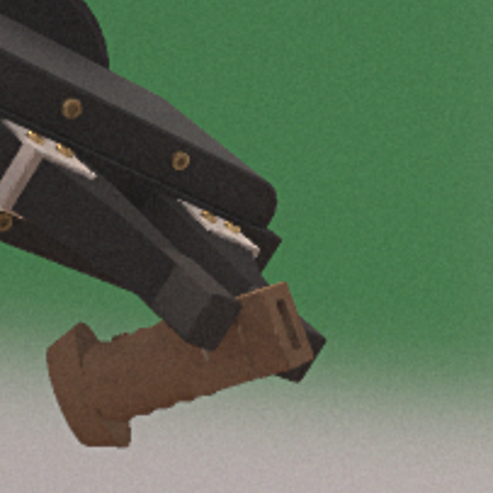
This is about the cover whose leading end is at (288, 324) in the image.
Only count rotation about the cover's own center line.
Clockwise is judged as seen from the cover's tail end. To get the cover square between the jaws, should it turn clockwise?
No

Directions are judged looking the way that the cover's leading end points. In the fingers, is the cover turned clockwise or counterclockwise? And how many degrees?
Clockwise, 30.5 degrees

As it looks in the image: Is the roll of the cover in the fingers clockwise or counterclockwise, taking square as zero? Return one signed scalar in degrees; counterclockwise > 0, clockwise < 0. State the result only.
30.5

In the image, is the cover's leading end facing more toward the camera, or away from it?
Toward
